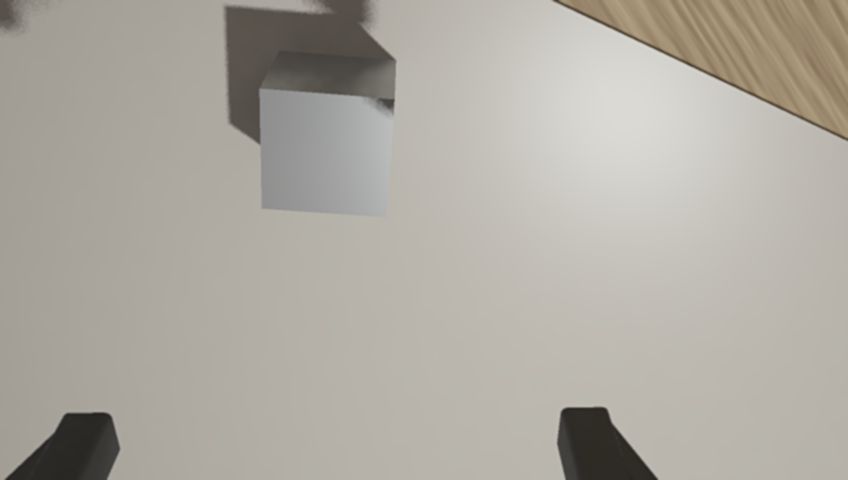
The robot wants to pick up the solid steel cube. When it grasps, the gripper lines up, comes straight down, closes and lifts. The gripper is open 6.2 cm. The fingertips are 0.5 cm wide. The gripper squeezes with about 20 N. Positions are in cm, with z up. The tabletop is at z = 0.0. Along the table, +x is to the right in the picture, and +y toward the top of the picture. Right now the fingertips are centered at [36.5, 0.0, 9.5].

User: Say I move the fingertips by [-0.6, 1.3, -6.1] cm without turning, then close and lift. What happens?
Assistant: The fingers miss it, and close on air.
